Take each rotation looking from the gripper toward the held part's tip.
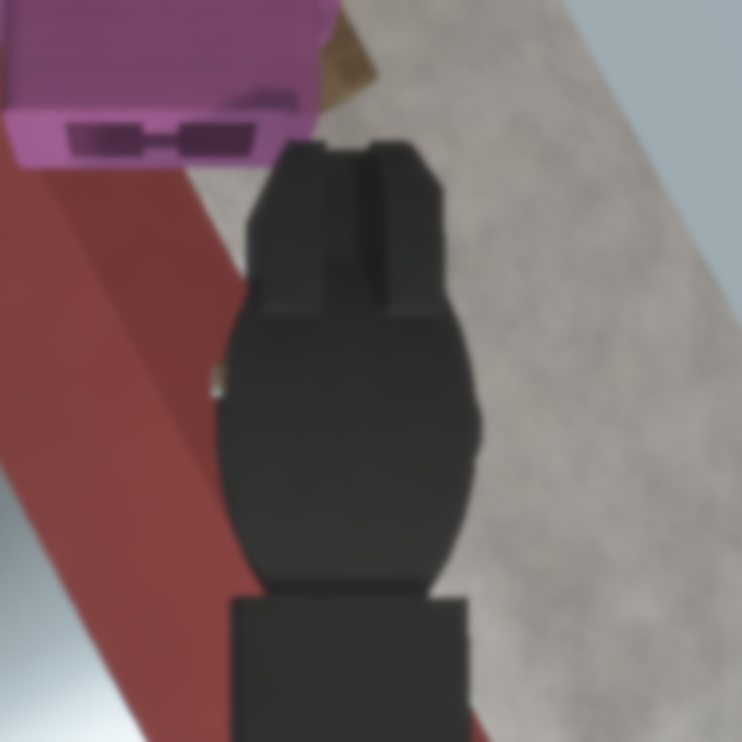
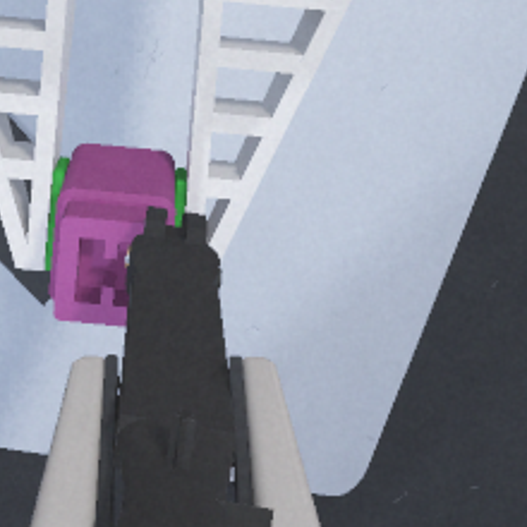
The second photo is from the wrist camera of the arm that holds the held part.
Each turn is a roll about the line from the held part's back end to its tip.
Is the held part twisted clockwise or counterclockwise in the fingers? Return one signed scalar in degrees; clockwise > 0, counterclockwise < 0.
9.0
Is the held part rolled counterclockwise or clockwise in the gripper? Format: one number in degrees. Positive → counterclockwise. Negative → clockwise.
-9.0
